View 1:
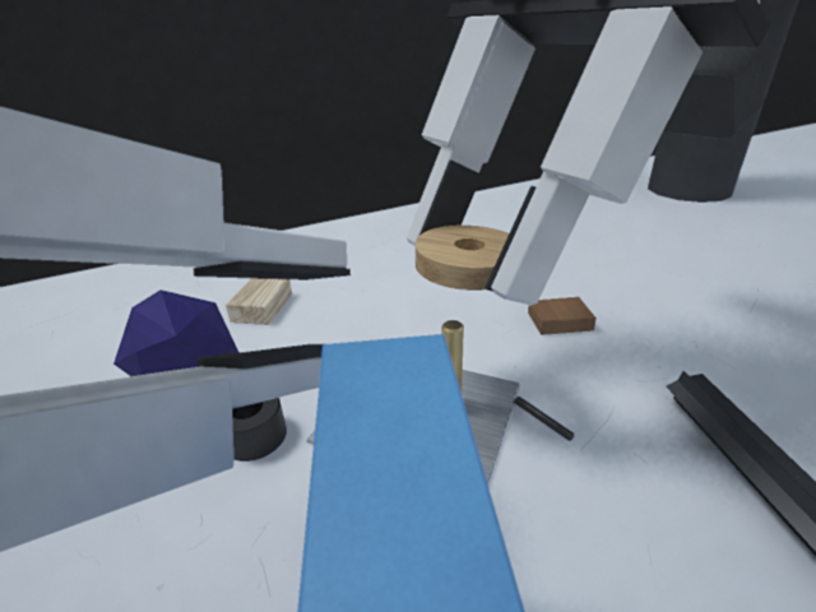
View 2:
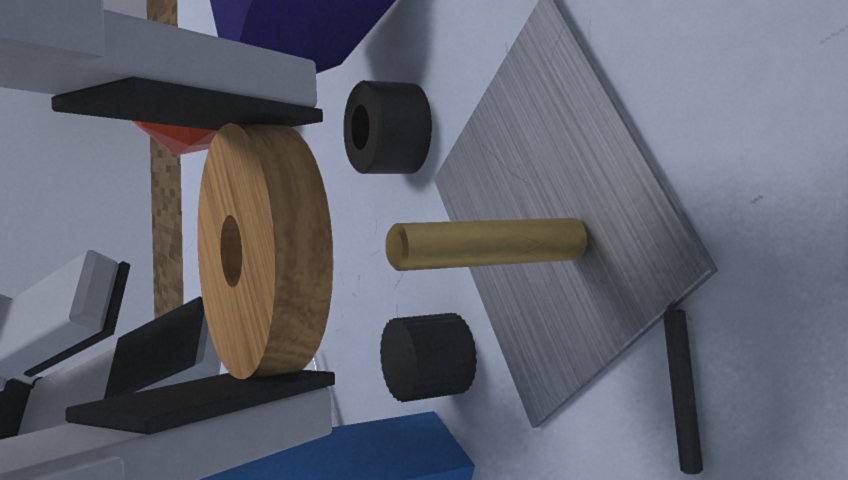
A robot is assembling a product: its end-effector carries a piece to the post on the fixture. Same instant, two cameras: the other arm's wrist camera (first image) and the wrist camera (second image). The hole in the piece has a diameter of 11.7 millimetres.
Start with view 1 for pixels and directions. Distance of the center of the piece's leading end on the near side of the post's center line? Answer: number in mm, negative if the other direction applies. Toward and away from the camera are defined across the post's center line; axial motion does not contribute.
-5.1
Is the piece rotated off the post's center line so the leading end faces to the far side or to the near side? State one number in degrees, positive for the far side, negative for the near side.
-1
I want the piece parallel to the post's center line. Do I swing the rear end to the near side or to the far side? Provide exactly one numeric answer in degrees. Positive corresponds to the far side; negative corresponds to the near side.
-1
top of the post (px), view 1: [452, 324]
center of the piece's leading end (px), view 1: [468, 265]
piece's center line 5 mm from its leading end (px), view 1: [468, 253]
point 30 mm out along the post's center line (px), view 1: [454, 256]
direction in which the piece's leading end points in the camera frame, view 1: [0.00, 0.86, 0.50]
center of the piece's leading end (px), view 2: [283, 248]
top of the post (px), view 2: [393, 247]
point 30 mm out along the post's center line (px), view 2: [235, 254]
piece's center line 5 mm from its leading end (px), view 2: [254, 250]
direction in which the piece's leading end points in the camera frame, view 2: [0.86, -0.04, 0.51]
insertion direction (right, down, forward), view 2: [0.88, -0.04, 0.47]
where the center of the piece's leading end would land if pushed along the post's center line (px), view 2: [411, 243]
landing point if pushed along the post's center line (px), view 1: [466, 318]
